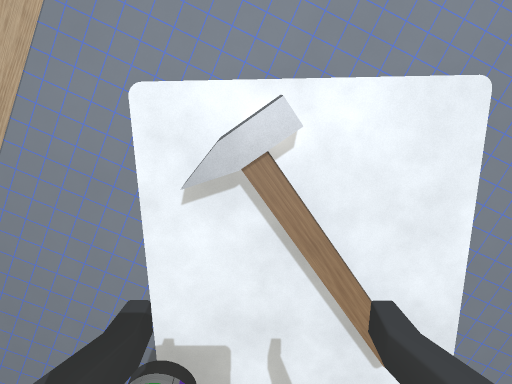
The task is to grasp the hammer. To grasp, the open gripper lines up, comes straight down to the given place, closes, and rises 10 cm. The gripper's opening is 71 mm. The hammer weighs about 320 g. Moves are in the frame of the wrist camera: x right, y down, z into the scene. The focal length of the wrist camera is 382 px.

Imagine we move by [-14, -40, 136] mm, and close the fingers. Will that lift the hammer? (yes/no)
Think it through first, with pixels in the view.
Open fingertips: [185, 192] and [289, 193]
Their height above the table: 13 mm
Way in: a finger hits the hammer at [182, 189].
Answer: no
